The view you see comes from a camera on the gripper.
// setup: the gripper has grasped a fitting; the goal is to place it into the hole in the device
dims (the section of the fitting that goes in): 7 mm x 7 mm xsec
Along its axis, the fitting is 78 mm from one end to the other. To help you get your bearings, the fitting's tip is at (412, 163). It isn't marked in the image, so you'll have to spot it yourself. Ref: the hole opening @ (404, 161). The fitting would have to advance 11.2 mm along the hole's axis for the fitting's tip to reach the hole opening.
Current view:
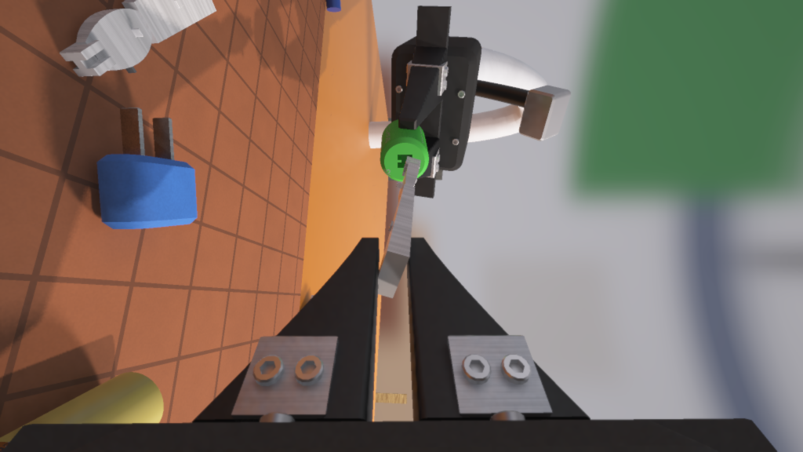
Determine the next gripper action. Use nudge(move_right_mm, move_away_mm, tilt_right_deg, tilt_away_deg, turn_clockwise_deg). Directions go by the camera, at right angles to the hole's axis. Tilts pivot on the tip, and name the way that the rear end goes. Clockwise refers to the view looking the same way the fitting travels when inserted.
nudge(-3.8, 3.6, 8, 0, -15)

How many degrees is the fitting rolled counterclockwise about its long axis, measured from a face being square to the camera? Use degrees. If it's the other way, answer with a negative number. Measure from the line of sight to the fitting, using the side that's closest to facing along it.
-6

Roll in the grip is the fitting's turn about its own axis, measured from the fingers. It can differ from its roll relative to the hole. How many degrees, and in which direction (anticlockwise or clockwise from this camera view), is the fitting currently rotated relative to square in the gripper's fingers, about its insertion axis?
15°, clockwise
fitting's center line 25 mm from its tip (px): (407, 189)
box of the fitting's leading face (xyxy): [404, 155, 420, 171]
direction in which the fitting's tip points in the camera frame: [0.13, -0.60, 0.79]
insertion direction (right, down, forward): [-0.01, -0.60, 0.80]
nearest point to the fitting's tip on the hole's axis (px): (405, 171)
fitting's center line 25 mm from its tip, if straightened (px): (415, 189)
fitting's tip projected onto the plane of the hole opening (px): (411, 154)
